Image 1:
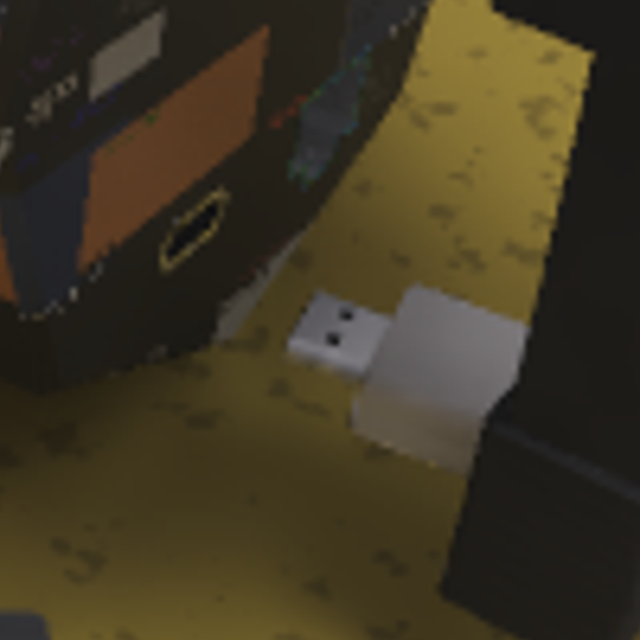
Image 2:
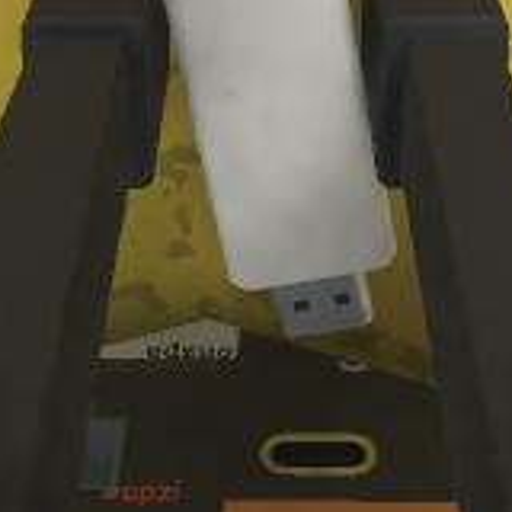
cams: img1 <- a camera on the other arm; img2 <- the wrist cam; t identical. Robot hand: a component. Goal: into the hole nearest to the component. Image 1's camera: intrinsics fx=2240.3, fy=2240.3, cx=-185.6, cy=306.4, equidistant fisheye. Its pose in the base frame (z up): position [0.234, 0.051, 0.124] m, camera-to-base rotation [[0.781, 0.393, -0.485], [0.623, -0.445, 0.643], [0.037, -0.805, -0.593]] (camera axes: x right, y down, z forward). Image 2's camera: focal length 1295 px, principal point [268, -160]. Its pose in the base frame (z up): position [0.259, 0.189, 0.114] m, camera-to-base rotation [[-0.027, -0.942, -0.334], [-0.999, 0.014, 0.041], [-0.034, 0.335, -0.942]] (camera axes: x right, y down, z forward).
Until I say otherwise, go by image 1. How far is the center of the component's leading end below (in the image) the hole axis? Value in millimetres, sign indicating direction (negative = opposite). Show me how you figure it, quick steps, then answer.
Tip at [299, 324], hole at [193, 229]
Gap along the axis ≈ 11.2 mm
Pushed straight in, it lands at [181, 270]
Its miss has a component of 42.5 px down in the image
Scale that way ≈ 12.2 px/mm
Offset = 42.5 / 12.2 = 3.5 mm
So: 3.5
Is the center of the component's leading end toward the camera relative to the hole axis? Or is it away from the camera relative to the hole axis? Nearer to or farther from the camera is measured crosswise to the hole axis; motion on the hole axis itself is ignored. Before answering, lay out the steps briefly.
Image 1: tip at [299, 324], hole at [193, 229]
Image 2: tip at [327, 324], hole at [318, 454]
Let g be the gap along the axis, d the offset away from image 1's camera, and s the offset downward in image 1
s ≈ 3.5 mm
In image 1 it looks 10.9 mm out along the axis: 0.93 g + 0.36 d = 10.9
In image 2 it looks 1.1 mm across the axis (right is positive): -0.79 d + 0.61 s = 1.1
Solving: g = 11.2 mm, d = 1.3 mm
So: away
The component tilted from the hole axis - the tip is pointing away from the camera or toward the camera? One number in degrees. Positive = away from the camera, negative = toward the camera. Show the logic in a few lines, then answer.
Tip at [299, 324]
10 mm back along its center line: [414, 368]
If it were straight, that would be at [408, 374]
The difference has a component of 5.2 px away from the camera
At about 3.14 px/mm, that's 5.2 / 3.14 = 1.7 mm
Its tail end leans asin(1.7 / 10) = 10° that way, so its tip points toward the camera
So: -10
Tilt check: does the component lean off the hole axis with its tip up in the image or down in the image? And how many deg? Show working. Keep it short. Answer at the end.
Tip at [299, 324]
10 mm back along its center line: [414, 368]
If it were straight, that would be at [408, 374]
The difference has a component of 7.8 px up in the image
At about 12.63 px/mm, that's 7.8 / 12.63 = 0.6 mm
Its tail end leans asin(0.6 / 10) = 3° that way, so its tip points down in the image
So: down, 3°
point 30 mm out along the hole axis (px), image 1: [521, 377]
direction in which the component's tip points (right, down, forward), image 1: [-0.87, -0.35, 0.34]
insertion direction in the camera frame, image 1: [-0.78, -0.39, 0.49]
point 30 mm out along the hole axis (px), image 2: [313, 167]
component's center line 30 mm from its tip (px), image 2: [262, 21]
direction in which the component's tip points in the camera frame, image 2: [0.19, 0.94, 0.28]
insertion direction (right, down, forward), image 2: [0.03, 0.94, 0.33]
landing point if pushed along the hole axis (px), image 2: [329, 424]
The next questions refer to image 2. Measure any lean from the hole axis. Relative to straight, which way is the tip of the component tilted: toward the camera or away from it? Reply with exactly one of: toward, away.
toward
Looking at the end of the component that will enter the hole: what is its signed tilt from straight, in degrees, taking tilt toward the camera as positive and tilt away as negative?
3°
